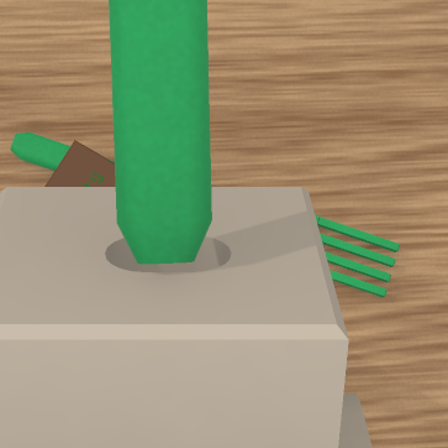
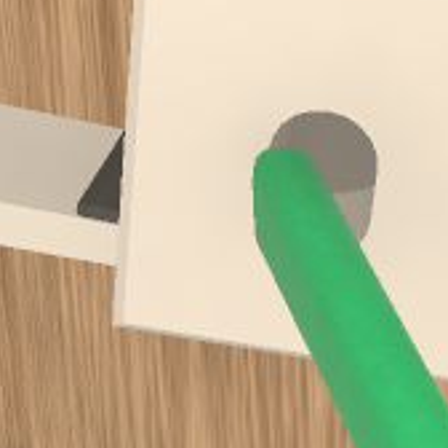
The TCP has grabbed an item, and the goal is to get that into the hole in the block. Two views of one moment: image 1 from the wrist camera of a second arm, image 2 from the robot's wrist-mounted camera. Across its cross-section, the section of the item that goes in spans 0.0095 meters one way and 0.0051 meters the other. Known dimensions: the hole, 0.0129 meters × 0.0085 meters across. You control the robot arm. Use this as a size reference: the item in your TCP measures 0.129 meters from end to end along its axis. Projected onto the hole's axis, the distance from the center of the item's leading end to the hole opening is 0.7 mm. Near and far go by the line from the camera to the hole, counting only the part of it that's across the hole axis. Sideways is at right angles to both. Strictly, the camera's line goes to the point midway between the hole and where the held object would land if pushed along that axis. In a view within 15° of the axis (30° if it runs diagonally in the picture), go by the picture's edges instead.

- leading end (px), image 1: (165, 262)
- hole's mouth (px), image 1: (168, 252)
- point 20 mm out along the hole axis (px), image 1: (168, 59)
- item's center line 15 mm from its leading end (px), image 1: (161, 107)
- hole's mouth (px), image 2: (320, 186)
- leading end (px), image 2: (273, 180)
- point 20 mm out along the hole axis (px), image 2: (282, 312)
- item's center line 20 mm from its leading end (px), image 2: (338, 306)
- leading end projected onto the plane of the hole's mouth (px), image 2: (275, 175)
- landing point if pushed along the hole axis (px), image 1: (165, 268)
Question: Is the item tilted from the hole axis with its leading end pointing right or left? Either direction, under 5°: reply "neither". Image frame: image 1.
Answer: neither
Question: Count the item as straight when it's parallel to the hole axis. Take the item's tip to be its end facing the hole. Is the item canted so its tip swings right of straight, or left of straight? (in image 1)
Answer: Right
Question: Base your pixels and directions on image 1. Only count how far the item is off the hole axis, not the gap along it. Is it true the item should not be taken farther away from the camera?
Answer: No
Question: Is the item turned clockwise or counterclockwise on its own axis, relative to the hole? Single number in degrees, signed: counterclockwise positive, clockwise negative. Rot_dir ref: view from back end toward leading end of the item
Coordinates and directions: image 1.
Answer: 8
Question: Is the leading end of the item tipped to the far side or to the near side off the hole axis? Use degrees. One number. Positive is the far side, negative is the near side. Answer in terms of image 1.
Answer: -22
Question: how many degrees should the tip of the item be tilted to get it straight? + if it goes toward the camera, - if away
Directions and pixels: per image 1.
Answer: -22°
